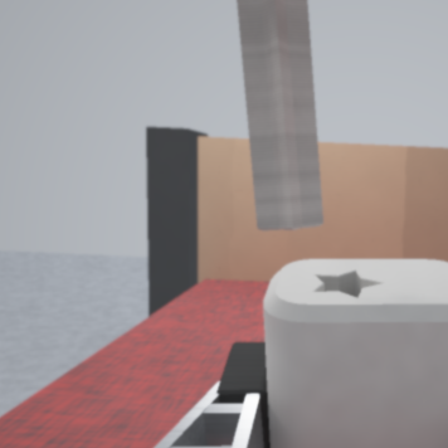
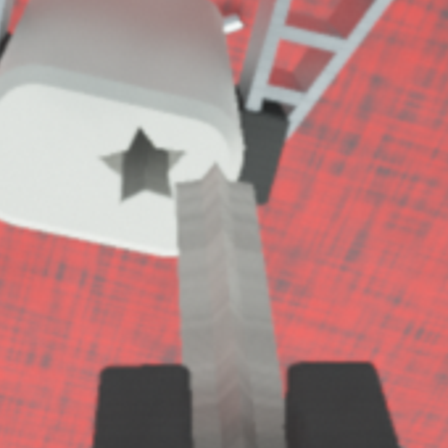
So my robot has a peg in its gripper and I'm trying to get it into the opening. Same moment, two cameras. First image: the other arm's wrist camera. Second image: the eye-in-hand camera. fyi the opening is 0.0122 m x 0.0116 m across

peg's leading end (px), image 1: (290, 227)
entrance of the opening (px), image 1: (345, 282)
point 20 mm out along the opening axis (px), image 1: (345, 165)
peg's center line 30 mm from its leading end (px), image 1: (274, 26)
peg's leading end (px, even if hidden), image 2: (212, 191)
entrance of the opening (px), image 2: (143, 167)
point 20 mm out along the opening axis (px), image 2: (139, 236)
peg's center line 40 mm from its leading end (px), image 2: (235, 437)
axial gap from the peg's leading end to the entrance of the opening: 10.7 mm
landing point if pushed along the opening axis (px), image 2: (210, 158)
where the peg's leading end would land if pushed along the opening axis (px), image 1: (292, 291)

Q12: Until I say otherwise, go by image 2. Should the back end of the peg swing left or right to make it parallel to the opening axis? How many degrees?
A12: left, 1°

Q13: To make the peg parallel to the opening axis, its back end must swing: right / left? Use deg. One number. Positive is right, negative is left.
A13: -1

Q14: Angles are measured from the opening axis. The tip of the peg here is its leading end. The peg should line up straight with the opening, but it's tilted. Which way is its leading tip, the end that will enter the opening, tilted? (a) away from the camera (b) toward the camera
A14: b

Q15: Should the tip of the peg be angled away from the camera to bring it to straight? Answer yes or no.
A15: yes

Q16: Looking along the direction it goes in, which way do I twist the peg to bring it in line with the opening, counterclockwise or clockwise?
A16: Twist it 7° counterclockwise.

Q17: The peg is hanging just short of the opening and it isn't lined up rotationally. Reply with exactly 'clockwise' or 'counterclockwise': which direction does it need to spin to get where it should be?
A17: counterclockwise

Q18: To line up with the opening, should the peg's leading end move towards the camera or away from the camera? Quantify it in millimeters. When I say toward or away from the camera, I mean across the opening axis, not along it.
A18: away, 1.3 mm

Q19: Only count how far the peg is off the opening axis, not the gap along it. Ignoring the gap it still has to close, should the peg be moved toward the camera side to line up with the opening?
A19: No

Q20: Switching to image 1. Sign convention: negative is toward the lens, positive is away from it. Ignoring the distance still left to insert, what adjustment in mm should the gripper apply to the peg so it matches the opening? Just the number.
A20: 3.2

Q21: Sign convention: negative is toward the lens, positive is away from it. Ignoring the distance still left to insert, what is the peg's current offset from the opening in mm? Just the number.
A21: -3.2

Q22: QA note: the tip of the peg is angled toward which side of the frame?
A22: Right

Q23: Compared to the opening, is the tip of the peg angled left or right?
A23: Right.
